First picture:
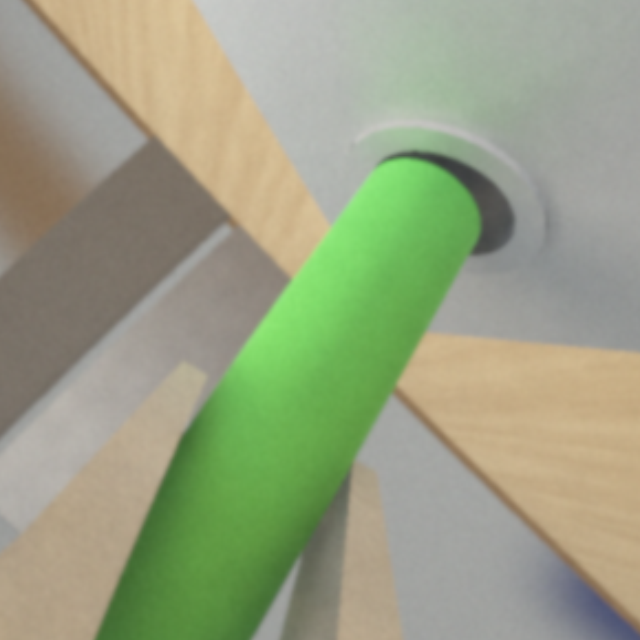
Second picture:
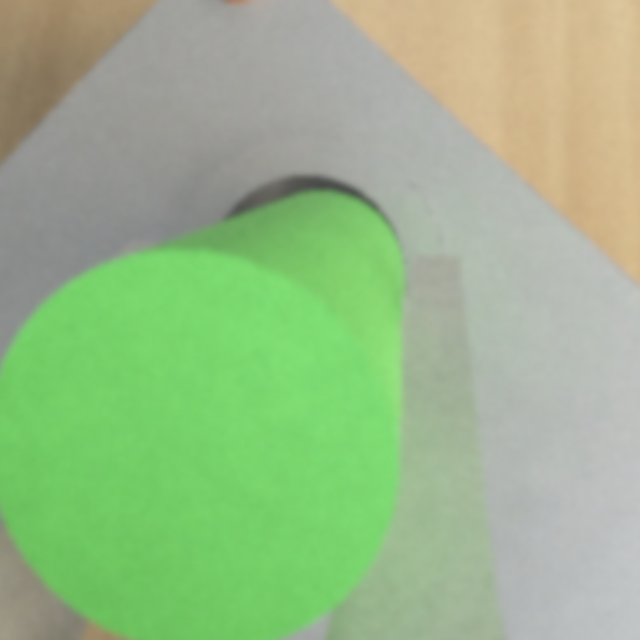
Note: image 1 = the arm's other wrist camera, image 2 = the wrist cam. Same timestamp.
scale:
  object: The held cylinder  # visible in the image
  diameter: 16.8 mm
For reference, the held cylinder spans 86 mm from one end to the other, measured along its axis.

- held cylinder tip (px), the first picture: [421, 210]
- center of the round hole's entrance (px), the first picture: [441, 206]
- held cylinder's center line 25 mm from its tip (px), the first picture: [338, 340]
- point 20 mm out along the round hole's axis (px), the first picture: [387, 323]
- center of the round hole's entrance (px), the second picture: [304, 273]
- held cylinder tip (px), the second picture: [322, 273]
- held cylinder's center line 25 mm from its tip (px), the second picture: [303, 299]
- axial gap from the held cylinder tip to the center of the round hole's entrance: 2.5 mm
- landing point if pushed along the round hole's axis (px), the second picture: [326, 274]
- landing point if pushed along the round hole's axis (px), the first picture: [427, 197]
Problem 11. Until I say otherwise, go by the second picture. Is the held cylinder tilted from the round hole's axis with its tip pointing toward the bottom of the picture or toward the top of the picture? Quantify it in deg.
up, 8°
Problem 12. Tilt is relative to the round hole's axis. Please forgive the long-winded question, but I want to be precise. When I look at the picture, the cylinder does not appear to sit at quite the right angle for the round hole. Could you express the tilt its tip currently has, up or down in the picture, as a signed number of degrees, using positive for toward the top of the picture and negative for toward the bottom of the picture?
+8°
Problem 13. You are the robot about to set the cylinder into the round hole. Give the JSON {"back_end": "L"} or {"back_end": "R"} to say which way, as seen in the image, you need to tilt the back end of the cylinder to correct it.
{"back_end": "L"}
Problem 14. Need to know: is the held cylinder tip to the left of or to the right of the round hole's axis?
right
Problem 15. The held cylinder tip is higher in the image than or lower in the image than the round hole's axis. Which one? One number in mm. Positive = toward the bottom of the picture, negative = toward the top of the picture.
0.0
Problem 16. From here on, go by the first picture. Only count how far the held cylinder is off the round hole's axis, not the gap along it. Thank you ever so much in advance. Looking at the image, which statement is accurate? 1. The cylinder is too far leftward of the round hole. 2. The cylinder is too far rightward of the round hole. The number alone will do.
1
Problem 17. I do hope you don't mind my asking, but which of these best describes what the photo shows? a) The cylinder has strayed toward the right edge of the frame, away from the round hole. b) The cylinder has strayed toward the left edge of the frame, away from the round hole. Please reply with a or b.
b
